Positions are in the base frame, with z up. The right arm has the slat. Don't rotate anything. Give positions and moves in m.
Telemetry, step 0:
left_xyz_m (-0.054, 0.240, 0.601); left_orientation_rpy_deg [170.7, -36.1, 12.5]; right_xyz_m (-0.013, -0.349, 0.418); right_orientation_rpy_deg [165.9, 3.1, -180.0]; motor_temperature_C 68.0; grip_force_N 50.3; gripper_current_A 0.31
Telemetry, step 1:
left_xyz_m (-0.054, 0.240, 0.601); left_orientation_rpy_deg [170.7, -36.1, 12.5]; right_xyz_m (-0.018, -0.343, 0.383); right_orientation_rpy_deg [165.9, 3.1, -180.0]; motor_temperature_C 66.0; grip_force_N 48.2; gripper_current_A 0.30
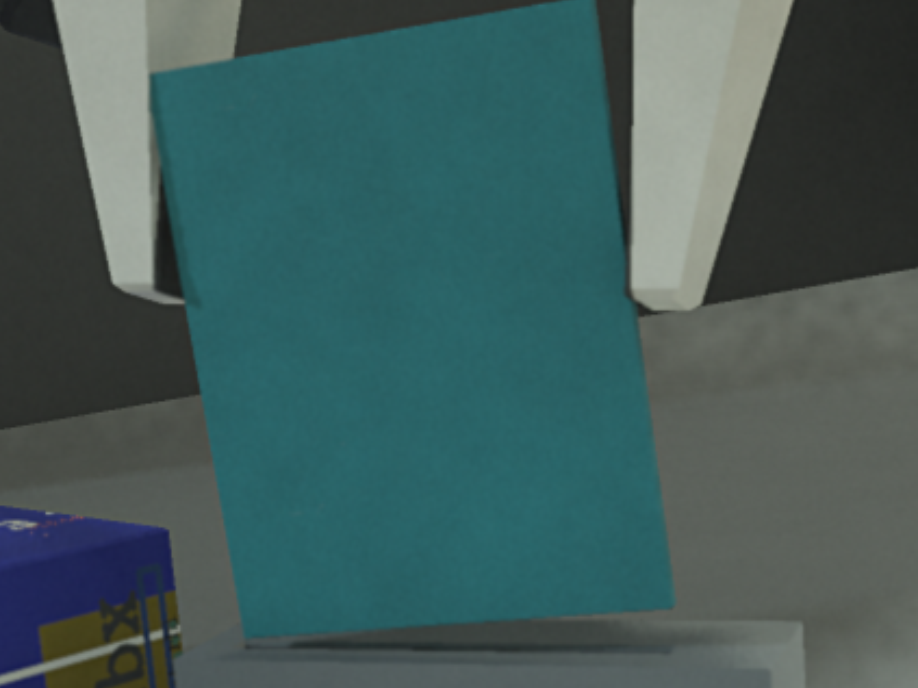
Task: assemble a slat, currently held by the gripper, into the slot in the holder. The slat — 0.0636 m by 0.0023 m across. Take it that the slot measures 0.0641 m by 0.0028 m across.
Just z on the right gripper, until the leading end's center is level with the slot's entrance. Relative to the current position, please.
(0.000, 0.000, -0.004)
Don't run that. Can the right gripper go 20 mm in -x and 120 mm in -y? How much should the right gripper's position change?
(-0.020, -0.120, 0.000)
